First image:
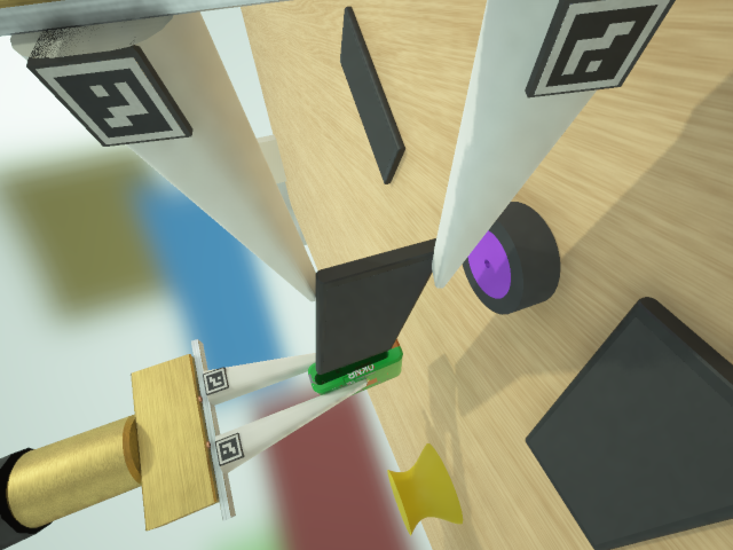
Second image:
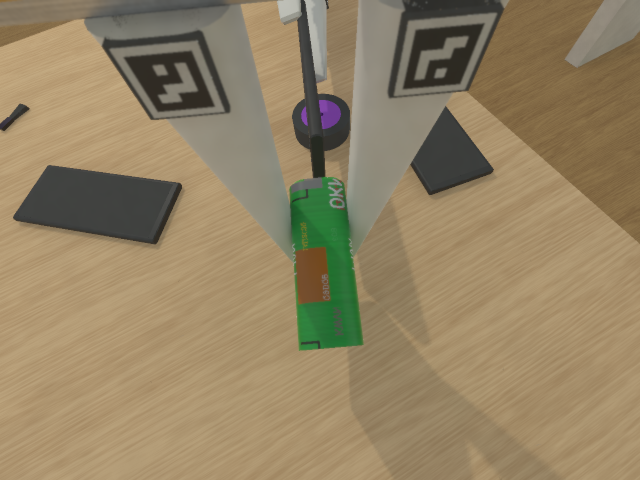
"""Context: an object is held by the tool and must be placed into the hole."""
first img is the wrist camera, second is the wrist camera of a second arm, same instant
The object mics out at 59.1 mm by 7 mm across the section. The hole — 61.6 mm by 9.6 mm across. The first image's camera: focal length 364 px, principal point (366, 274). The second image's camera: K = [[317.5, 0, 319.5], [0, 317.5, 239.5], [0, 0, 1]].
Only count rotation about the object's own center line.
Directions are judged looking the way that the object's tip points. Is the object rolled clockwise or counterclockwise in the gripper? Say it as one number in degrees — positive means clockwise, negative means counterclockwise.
-17
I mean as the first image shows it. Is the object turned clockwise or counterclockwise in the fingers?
Counterclockwise
